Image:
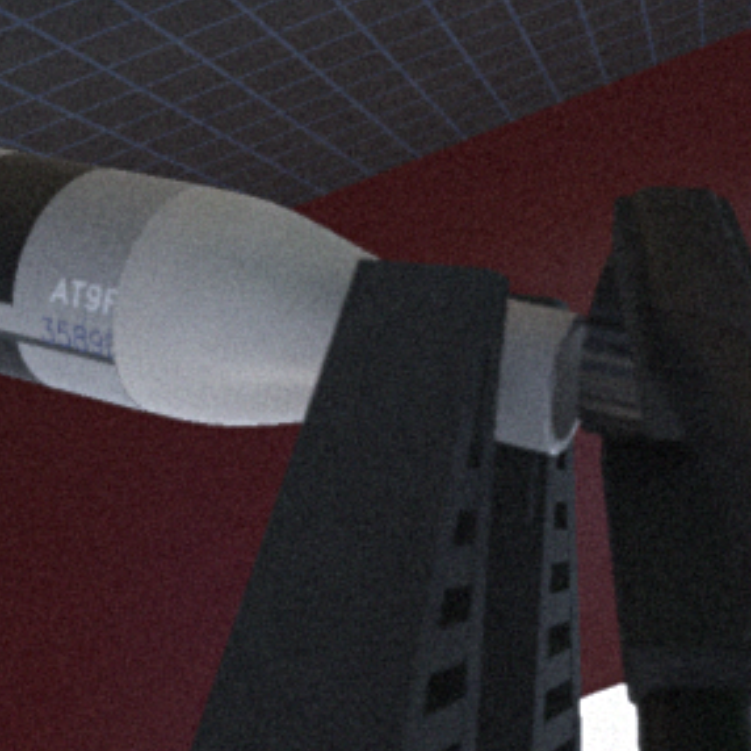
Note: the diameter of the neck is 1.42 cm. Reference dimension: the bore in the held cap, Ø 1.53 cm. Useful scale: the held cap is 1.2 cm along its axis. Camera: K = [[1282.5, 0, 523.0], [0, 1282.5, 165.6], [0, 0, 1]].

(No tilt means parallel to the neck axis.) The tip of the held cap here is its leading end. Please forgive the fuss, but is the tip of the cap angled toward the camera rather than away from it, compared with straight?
Yes
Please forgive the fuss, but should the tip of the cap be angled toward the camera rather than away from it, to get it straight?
No
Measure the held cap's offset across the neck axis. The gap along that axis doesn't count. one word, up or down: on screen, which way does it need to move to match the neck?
down
